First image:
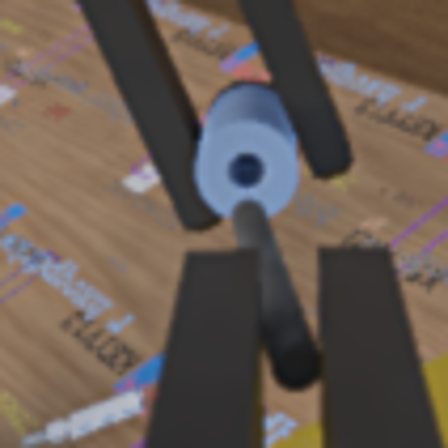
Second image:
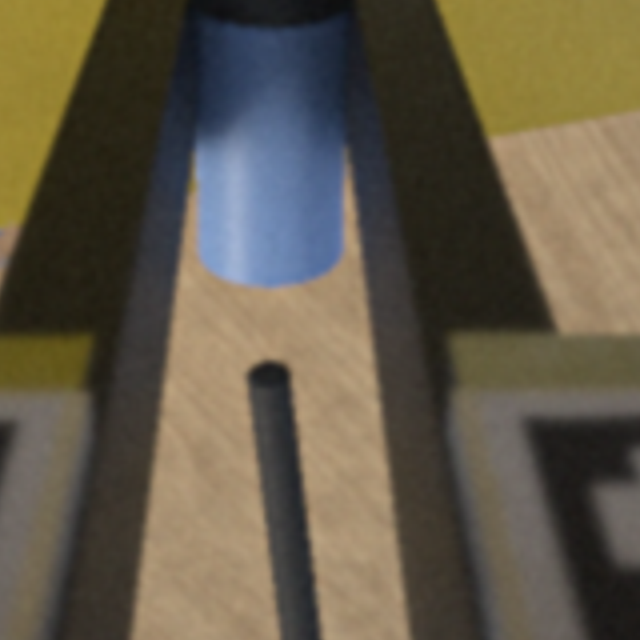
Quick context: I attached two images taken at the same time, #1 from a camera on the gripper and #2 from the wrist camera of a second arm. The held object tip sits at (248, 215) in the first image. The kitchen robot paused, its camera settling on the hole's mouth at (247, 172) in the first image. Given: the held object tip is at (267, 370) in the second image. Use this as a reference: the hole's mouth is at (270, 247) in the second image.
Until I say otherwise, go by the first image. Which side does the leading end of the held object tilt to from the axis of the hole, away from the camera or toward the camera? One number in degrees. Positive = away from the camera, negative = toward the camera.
3.9
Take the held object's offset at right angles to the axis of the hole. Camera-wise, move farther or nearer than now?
Nearer
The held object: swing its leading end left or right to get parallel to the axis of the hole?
Right
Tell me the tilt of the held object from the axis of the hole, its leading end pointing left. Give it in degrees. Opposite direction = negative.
5.0
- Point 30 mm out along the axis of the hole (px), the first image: (242, 235)
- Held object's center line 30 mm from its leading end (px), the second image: (297, 602)
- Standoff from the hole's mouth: 15.7 mm
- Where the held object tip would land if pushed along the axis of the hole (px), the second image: (268, 238)
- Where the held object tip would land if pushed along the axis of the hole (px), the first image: (250, 184)
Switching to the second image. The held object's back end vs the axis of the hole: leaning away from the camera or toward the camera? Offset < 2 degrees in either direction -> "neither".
neither
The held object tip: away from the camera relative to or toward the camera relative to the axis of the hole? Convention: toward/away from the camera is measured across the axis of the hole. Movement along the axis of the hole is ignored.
Away
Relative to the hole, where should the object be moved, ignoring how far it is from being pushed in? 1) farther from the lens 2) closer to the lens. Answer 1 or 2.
2
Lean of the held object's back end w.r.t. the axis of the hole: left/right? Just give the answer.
Right
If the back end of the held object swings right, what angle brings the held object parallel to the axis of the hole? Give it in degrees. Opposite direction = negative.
-6.3
